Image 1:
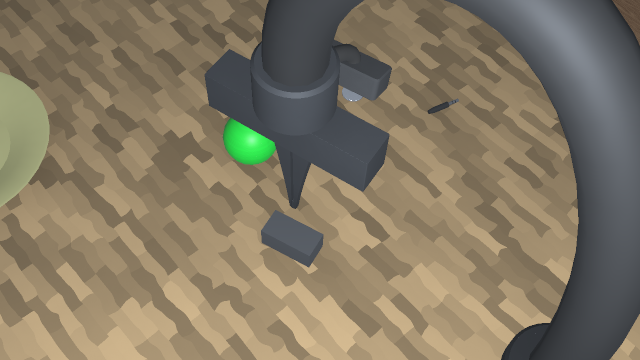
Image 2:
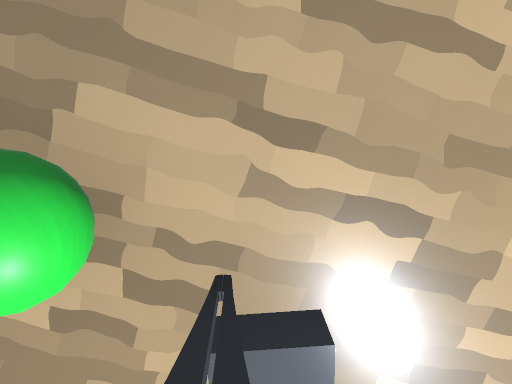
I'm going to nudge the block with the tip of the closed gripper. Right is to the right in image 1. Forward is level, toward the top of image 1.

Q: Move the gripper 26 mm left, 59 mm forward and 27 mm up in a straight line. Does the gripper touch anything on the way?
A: Yes
